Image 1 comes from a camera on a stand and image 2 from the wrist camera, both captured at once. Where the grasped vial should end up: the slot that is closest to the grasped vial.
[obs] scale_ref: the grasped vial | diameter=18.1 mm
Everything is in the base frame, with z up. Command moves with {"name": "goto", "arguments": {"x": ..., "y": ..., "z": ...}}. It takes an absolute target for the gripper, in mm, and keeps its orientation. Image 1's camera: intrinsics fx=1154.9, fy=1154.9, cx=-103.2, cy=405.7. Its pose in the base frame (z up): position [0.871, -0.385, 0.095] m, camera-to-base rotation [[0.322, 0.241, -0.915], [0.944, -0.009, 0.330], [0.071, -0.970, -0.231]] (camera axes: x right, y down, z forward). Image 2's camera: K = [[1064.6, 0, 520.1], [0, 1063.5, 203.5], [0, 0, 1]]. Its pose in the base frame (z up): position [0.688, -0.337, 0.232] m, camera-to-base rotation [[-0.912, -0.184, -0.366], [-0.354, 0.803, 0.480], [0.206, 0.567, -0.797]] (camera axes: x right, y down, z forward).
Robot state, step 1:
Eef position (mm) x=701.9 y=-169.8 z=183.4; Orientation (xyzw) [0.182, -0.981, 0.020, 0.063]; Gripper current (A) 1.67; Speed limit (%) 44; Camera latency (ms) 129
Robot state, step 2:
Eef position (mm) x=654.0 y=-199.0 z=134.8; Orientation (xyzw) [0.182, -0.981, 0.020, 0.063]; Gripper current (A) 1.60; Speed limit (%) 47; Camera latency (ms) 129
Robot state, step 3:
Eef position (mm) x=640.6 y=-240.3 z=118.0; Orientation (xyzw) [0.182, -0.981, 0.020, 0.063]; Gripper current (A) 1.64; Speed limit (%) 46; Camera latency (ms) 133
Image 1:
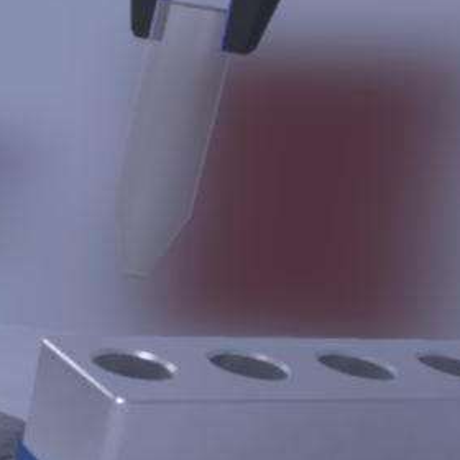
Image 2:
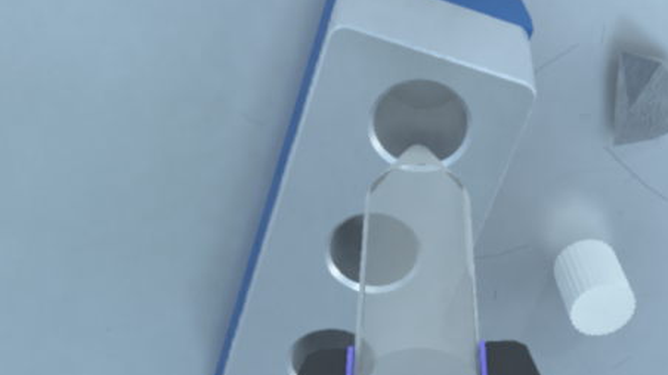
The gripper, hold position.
{"name": "goto", "arguments": {"x": 640.6, "y": -240.3, "z": 118.0}}

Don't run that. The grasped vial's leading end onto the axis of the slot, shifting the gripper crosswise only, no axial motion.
{"name": "goto", "arguments": {"x": 638.9, "y": -234.5, "z": 118.3}}

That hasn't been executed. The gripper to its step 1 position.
{"name": "goto", "arguments": {"x": 701.9, "y": -169.8, "z": 183.4}}
